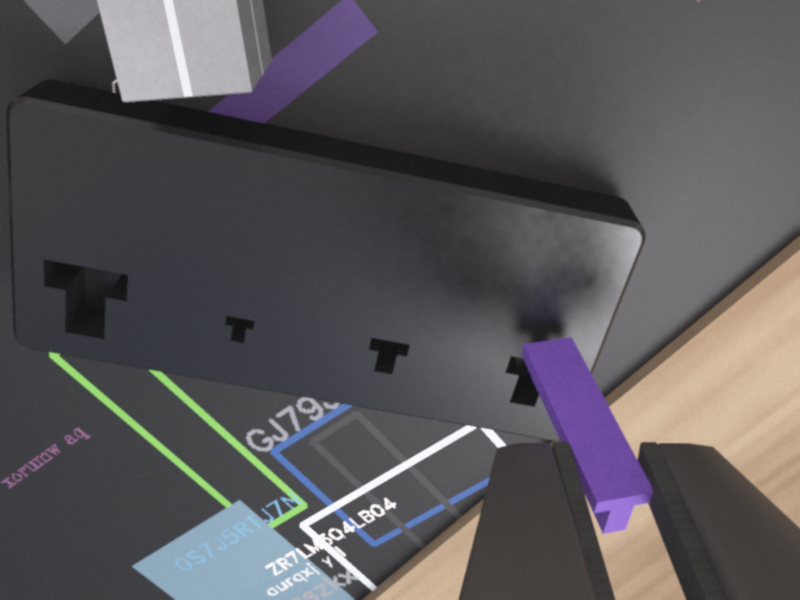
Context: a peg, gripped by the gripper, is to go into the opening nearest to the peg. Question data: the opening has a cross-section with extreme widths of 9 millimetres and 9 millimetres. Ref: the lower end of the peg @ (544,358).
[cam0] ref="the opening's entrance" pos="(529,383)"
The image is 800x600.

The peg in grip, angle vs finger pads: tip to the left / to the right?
left
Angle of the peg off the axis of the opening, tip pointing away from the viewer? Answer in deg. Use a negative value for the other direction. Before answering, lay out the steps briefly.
Tip at (544,358)
20 mm back along its center line: (592,459)
If it were straight, that would be at (564,440)
The difference has a component of 28.3 px away from the viewer
At about 5.55 px/mm, that's 28.3 / 5.55 = 5.1 mm
Its rear end leans asin(5.1 / 20) = 15° that way, so its tip points toward the viewer
Answer: -15
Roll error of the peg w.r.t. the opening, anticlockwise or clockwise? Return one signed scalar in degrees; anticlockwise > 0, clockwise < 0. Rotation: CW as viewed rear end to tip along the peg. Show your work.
Across its tip, its midline runs from (520,362) to (567,355)
Matched to the opening, that would run from (521,358) to (566,358)
So it's rolled about 12° anticlockwise
Answer: 12
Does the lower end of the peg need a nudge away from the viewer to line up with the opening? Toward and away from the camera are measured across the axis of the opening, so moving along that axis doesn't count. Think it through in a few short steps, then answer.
Tip at (544,358), opening at (529,383)
Gap along the axis ≈ 2.2 mm
Pushed straight in, it lands at (542,351)
Its miss has a component of 28.8 px toward the viewer
Scale that way ≈ 5.05 px/mm
Offset = 28.8 / 5.05 = 5.7 mm
Answer: yes
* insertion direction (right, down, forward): [0.01, -0.49, 0.87]
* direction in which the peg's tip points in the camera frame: [-0.21, -0.65, 0.73]
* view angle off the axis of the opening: 36°
